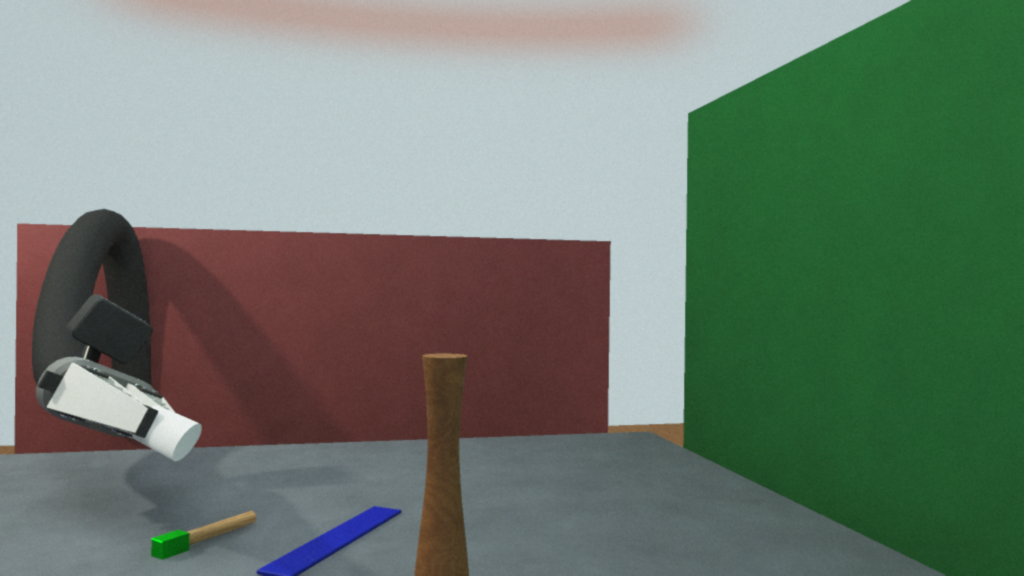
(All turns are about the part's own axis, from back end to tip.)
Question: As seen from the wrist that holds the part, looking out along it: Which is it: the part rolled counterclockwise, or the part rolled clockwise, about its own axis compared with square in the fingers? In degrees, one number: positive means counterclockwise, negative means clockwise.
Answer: +10
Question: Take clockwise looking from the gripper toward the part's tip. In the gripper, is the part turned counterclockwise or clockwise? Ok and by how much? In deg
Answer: counterclockwise, 10°
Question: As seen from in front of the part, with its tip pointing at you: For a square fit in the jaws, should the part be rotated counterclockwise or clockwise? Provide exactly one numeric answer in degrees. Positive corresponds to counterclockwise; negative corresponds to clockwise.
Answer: +10
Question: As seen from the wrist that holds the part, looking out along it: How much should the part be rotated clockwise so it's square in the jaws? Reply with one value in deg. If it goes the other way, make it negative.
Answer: +10
